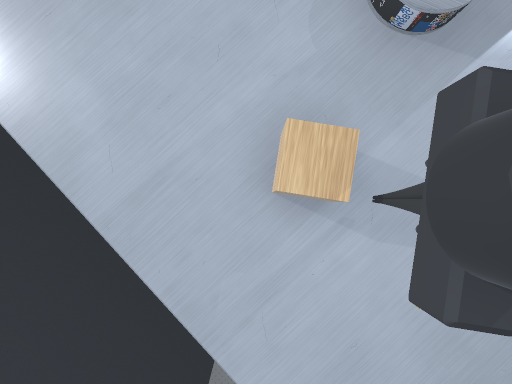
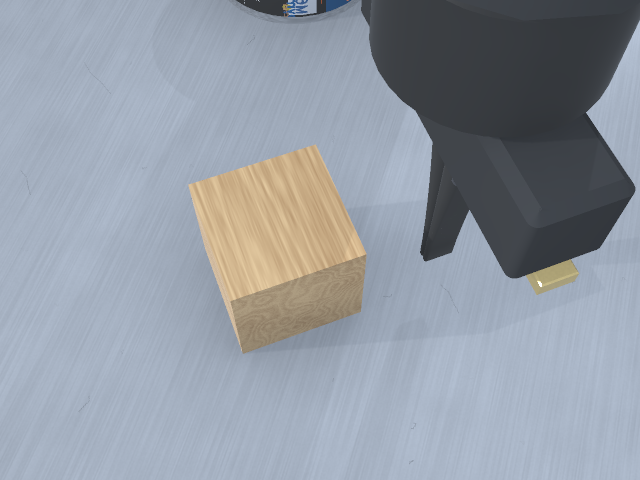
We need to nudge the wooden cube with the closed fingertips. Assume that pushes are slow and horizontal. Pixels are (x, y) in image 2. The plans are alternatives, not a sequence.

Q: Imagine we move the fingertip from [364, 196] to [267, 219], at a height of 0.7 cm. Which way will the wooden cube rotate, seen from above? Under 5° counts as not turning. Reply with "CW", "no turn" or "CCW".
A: CCW

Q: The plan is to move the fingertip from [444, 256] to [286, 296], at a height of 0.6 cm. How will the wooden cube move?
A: It slides, and turns clockwise by about 25° (seen from above).

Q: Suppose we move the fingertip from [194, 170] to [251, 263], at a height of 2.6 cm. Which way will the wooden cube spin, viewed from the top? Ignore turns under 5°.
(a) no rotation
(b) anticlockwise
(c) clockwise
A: b

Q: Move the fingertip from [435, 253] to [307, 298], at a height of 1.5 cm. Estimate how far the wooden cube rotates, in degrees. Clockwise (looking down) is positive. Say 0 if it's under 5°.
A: 28

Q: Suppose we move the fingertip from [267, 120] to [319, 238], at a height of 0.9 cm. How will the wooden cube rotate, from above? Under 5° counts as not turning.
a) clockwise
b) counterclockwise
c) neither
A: a

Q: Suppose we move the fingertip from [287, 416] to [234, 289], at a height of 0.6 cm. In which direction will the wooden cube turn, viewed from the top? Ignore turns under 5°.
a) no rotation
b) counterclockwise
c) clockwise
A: c
